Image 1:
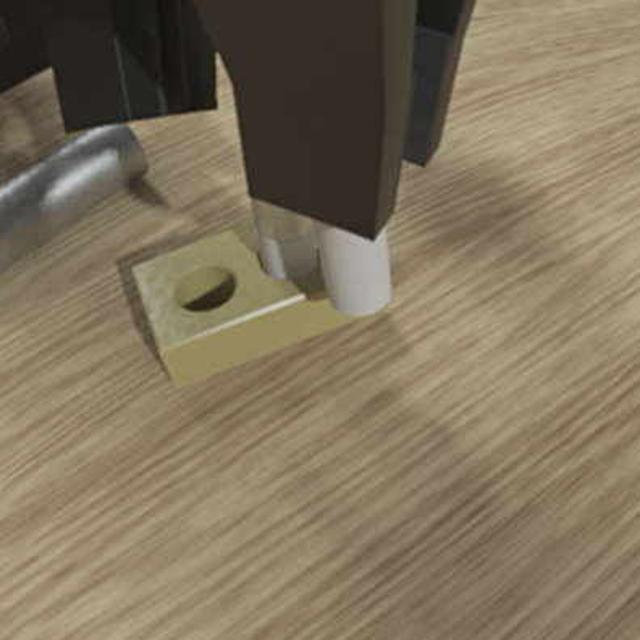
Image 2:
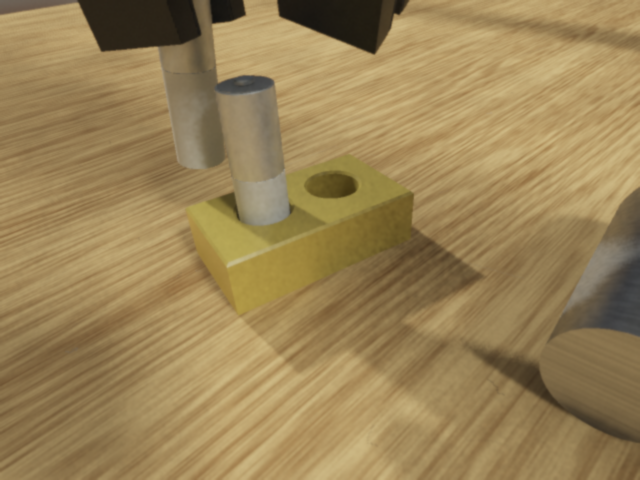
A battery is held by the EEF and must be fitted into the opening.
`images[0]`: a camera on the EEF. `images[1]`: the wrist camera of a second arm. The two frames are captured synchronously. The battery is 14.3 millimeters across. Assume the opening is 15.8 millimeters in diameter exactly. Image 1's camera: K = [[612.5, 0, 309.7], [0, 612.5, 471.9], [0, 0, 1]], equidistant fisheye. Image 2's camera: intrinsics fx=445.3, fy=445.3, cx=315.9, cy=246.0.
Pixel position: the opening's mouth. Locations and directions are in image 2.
(332, 183)

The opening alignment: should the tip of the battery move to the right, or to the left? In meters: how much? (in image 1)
left, 0.0359 m

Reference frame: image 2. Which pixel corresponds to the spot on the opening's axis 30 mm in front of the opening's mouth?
(328, 82)

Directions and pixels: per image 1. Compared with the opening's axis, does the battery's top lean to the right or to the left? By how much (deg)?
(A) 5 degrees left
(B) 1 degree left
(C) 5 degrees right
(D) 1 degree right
A

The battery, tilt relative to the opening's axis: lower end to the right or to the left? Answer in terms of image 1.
right

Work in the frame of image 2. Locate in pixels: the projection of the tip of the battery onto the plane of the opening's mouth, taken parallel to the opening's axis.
(207, 180)

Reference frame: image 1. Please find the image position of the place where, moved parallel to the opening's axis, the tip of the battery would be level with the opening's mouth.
(359, 314)

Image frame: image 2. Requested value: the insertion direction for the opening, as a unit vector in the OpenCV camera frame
[0.06, 0.80, 0.60]

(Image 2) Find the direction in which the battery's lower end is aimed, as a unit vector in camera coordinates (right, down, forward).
[-0.03, 0.78, 0.62]

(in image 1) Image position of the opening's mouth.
(204, 286)

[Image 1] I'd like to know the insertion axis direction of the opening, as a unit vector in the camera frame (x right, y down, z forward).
[0.07, 0.42, 0.91]

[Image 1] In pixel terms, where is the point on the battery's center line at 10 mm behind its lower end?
(355, 262)

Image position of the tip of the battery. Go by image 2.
(201, 158)

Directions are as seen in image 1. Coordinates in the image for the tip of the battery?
(359, 293)

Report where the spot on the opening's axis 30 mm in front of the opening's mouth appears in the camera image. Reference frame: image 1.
(177, 196)

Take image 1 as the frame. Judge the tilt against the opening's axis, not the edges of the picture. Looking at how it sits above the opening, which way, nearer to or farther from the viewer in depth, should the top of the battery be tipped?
Toward the viewer

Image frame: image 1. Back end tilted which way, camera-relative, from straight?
Away from the camera.

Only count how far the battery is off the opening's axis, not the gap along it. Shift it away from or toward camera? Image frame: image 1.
Away

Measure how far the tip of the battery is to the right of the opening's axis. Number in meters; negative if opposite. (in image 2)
-0.0380
